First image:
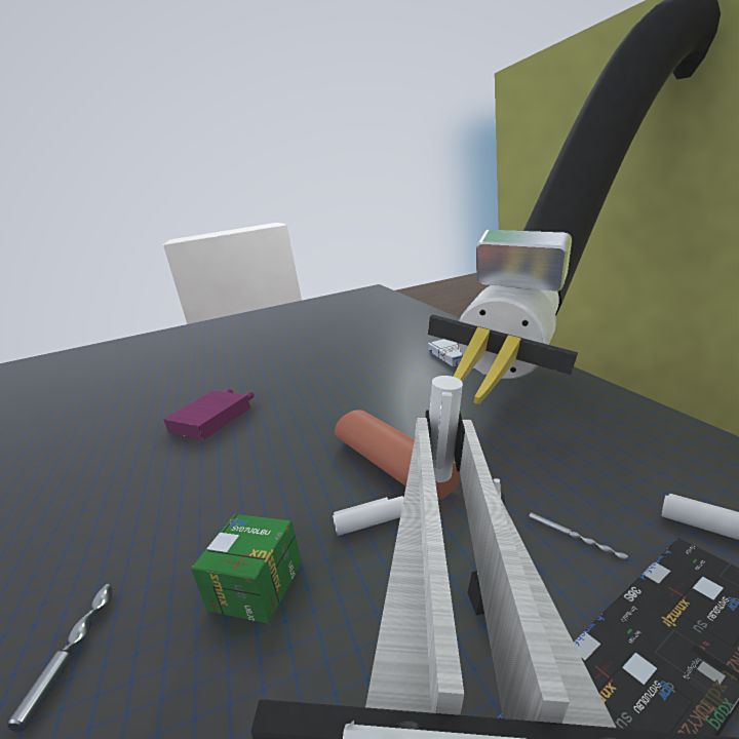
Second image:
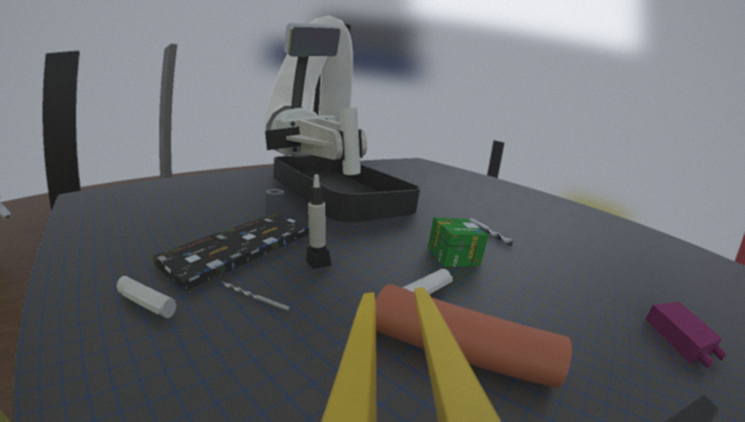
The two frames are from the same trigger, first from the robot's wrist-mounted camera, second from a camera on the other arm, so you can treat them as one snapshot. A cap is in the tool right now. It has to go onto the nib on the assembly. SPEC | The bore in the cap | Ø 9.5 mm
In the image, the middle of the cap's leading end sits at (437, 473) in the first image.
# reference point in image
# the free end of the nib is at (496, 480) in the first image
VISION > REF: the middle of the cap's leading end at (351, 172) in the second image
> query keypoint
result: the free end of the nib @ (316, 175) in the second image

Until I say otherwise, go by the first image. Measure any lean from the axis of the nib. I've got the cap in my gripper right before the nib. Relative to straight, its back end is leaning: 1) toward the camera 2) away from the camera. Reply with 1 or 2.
1
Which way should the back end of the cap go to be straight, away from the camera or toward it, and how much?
Away from the camera, 3 degrees.
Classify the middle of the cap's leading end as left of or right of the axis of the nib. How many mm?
Left, 24 mm
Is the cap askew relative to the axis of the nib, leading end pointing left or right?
Left
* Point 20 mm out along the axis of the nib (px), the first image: (499, 438)
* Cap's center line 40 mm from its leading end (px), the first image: (446, 392)
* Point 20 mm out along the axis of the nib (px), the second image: (316, 145)
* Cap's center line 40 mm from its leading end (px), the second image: (348, 114)
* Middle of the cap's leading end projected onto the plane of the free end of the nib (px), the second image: (351, 173)
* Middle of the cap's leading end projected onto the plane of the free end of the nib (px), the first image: (437, 475)
